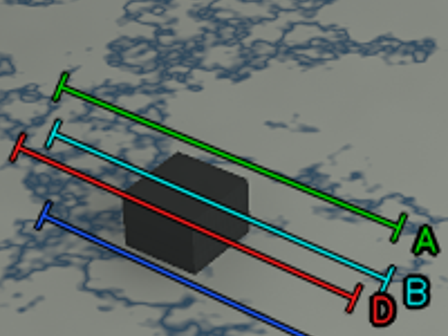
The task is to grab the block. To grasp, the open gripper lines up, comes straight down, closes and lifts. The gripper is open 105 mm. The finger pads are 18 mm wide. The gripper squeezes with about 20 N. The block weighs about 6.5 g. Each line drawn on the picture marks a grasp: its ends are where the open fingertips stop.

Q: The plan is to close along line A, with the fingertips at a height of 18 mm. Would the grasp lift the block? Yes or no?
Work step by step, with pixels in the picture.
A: Open fingertips: (60, 86) and (398, 227)
Way in: clear.
Between the pads: nothing. They close 3 mm short of it.
Answer: No
